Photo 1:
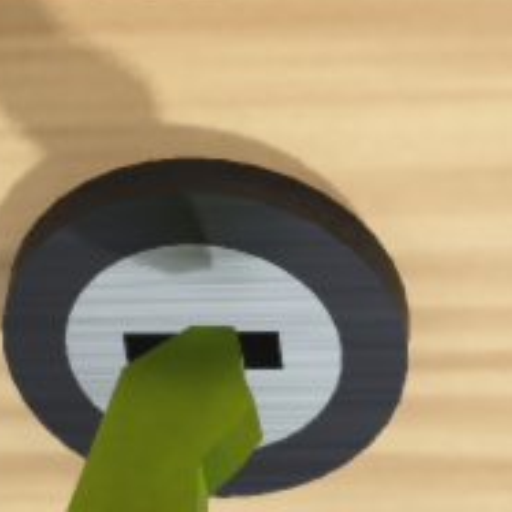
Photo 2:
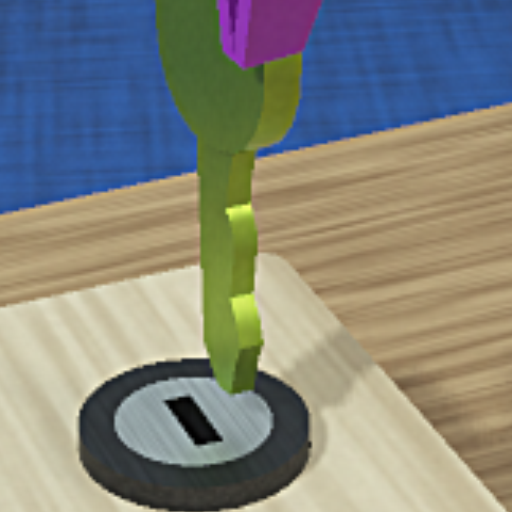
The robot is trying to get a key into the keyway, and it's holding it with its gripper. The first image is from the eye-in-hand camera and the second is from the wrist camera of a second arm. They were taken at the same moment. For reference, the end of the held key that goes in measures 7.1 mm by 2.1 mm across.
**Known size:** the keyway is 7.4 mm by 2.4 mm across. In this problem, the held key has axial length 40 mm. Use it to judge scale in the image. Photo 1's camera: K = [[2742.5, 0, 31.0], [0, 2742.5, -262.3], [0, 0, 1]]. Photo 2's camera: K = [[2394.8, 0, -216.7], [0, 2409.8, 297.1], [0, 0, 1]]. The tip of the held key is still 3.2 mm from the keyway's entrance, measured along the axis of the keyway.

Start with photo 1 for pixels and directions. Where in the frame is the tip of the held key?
(217, 344)
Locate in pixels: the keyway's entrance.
(202, 350)
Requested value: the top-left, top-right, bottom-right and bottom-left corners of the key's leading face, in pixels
(190, 325), (235, 326), (243, 362), (199, 361)
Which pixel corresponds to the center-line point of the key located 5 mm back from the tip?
(191, 418)
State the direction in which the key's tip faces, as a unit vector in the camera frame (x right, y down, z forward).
[0.29, -0.47, 0.83]
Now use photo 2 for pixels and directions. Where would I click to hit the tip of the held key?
(235, 388)
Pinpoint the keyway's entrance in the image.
(193, 420)
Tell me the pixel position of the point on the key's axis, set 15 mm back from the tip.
(230, 216)
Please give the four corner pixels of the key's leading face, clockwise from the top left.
(218, 386), (241, 381), (253, 390), (230, 395)
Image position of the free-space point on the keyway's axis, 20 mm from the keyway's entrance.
(188, 210)
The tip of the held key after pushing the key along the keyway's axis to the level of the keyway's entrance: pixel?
(236, 420)
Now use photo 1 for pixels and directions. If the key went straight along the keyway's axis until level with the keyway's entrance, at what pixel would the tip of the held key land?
(222, 296)
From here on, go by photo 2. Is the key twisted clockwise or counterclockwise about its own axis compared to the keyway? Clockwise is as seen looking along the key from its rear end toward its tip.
counterclockwise
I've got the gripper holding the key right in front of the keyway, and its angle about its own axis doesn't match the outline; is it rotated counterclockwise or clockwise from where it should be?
It's rotated 5° counterclockwise from where it should be.
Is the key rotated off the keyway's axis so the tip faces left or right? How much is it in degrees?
1 deg right
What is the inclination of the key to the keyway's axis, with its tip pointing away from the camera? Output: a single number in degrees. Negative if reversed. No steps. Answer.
-9
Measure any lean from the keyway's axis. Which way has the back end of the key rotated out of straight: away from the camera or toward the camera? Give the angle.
Away from the camera, 9°
